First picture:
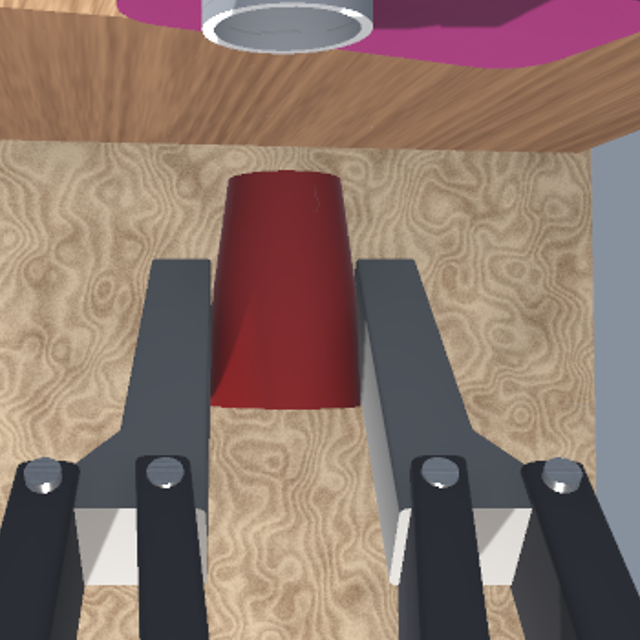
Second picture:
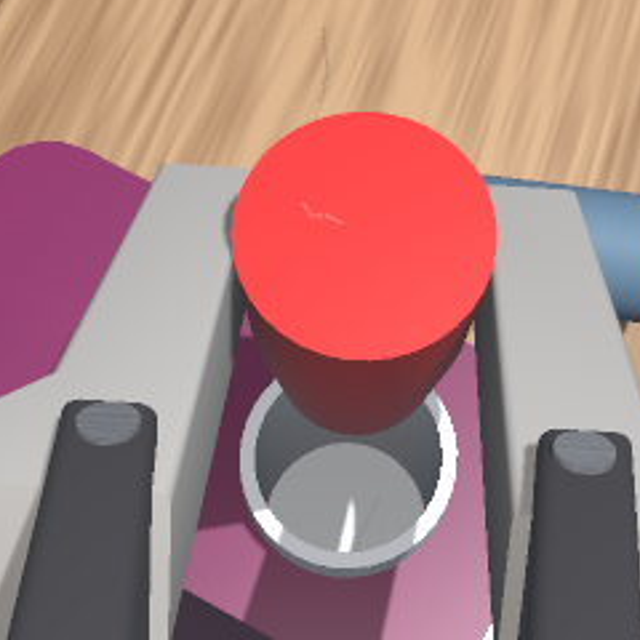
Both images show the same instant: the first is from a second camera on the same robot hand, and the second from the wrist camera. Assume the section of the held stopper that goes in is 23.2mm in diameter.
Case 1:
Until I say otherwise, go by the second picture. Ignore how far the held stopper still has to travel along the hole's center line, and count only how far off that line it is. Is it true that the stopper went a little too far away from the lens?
Yes
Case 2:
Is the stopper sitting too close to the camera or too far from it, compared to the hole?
Too far
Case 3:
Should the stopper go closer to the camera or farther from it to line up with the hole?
Closer
